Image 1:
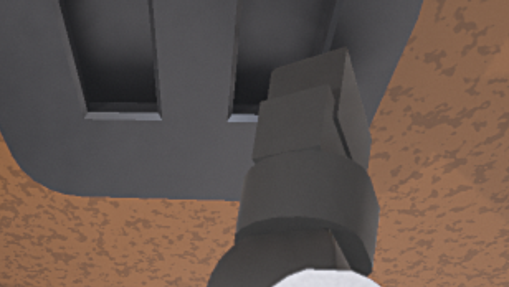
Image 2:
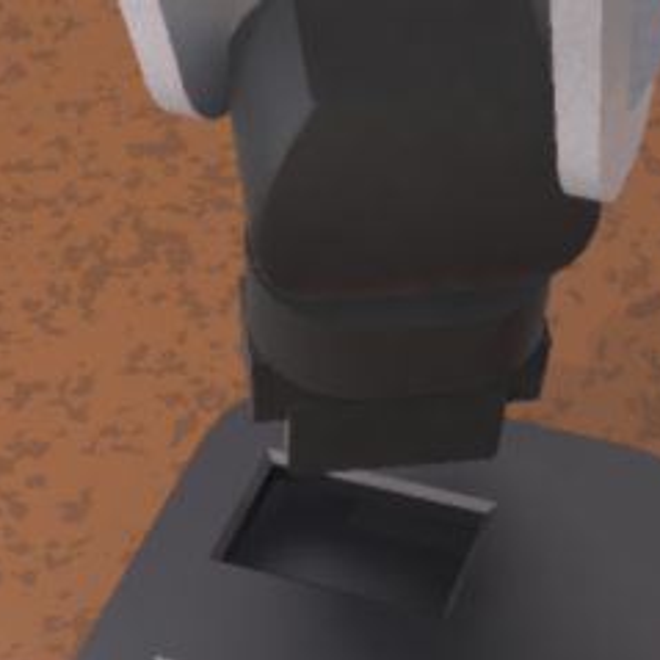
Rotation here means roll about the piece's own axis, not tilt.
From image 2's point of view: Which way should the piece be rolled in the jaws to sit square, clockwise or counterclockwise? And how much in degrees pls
Clockwise, 28°
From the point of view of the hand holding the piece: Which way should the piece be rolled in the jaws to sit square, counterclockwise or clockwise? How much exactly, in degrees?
Clockwise, 28°
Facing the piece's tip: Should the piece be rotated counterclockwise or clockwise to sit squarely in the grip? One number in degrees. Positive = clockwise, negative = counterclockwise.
-28
